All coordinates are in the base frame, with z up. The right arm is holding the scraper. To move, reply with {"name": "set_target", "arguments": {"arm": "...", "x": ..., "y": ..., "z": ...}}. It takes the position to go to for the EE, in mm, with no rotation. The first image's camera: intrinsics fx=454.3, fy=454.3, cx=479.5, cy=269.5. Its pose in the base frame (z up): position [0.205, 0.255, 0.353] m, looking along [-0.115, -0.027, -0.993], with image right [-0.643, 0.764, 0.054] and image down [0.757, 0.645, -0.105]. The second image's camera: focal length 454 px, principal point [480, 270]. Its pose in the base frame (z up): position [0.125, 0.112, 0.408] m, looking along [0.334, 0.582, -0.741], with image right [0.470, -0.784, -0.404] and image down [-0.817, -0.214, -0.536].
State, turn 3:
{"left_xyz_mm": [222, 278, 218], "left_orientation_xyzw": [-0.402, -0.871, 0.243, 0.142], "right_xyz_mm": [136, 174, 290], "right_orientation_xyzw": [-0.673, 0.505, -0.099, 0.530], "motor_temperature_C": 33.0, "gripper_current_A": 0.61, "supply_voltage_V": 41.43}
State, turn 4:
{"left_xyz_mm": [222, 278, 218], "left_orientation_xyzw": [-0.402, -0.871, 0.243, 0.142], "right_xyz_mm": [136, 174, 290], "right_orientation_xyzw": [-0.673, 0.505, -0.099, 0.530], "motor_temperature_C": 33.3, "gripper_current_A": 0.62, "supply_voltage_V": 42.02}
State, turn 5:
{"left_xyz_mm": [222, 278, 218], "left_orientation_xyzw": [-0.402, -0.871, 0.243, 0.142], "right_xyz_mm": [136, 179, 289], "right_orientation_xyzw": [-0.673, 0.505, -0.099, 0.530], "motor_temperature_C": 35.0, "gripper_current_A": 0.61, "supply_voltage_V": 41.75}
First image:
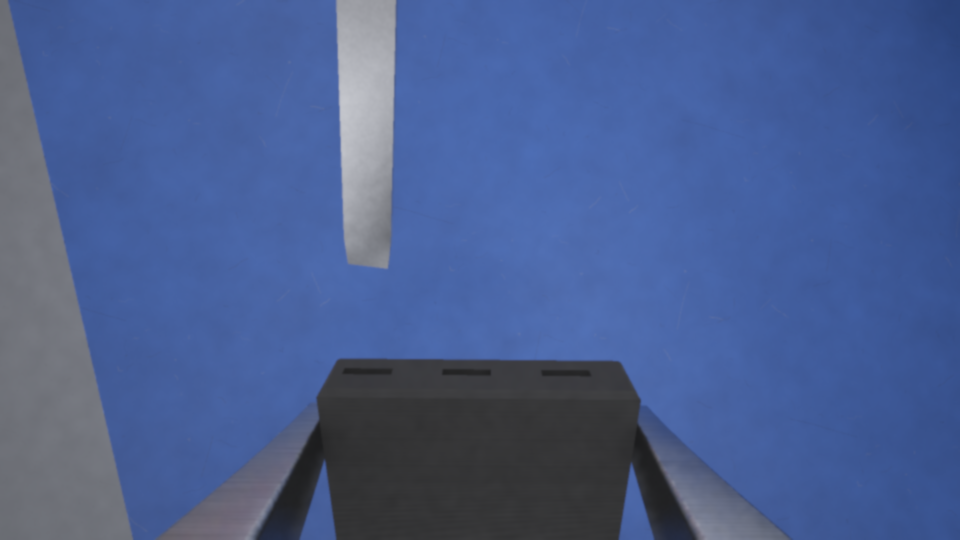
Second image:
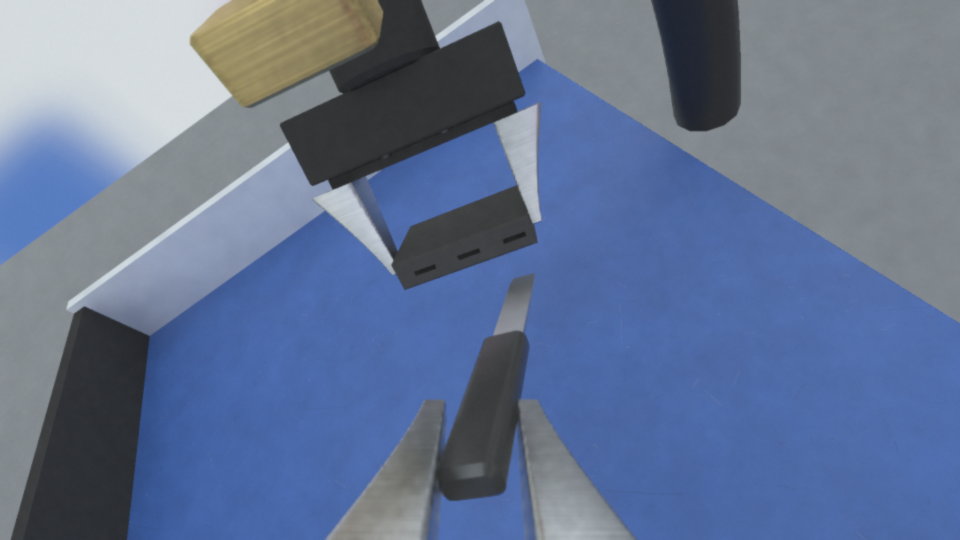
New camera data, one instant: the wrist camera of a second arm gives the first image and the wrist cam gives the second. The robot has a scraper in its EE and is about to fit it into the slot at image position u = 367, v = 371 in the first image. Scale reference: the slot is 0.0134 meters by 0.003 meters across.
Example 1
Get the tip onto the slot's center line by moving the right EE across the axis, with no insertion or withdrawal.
{"name": "set_target", "arguments": {"arm": "right", "x": 140, "y": 182, "z": 299}}

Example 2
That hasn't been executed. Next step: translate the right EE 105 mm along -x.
{"name": "set_target", "arguments": {"arm": "right", "x": 31, "y": 179, "z": 289}}

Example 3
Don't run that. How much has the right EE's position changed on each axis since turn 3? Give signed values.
[0, 5, -1]

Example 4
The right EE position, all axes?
[136, 179, 289]
